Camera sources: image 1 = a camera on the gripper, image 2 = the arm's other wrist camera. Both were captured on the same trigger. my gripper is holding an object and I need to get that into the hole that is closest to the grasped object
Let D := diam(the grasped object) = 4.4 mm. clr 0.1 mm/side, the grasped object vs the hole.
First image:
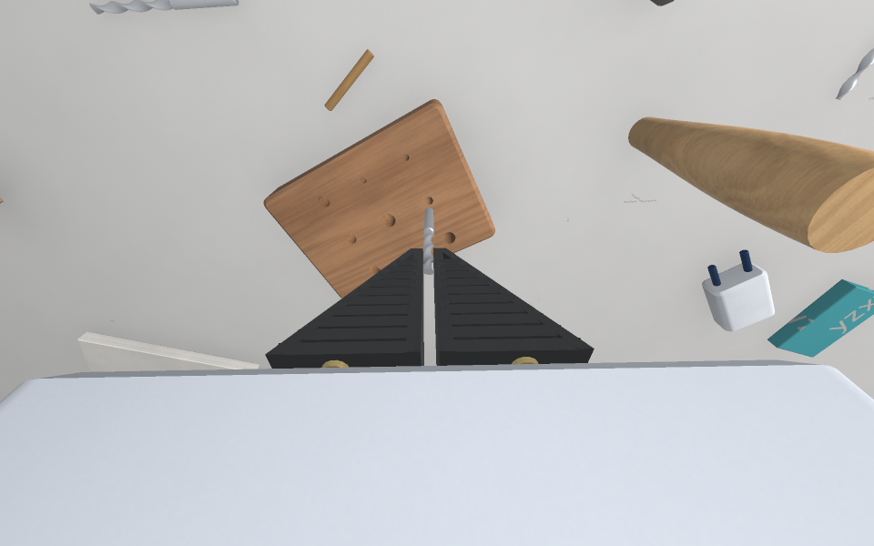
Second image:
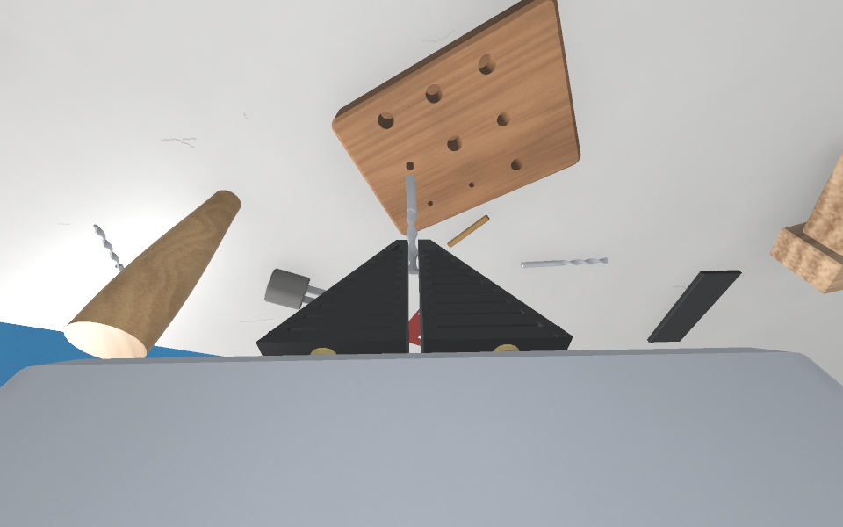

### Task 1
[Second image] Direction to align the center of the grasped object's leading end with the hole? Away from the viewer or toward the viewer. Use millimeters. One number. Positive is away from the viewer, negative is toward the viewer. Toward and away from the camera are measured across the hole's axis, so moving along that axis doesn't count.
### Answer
0.0

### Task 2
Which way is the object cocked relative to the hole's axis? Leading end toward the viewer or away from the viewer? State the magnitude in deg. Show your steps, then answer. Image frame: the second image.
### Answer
If it were straight, the object would be seen about 26° from end-on
It's seen about 30° from end-on
Its back end leans 30 - 26 = 4° away from the viewer, so its leading end points toward the viewer
=> toward, 4°
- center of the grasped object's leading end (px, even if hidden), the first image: (429, 211)
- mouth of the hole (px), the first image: (428, 200)
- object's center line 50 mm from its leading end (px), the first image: (428, 253)
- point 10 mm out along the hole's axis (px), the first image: (429, 207)
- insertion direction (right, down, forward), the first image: [-0.01, -0.56, 0.83]
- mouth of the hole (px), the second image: (410, 165)
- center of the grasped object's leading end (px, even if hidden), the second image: (410, 178)
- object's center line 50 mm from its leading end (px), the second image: (412, 245)
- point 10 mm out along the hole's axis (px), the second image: (410, 173)
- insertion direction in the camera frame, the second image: [-0.02, -0.66, 0.75]
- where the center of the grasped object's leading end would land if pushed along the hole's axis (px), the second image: (410, 165)
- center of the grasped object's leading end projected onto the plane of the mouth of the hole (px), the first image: (428, 200)

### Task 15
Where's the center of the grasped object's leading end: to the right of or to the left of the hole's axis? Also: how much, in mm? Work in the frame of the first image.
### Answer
0.0 mm
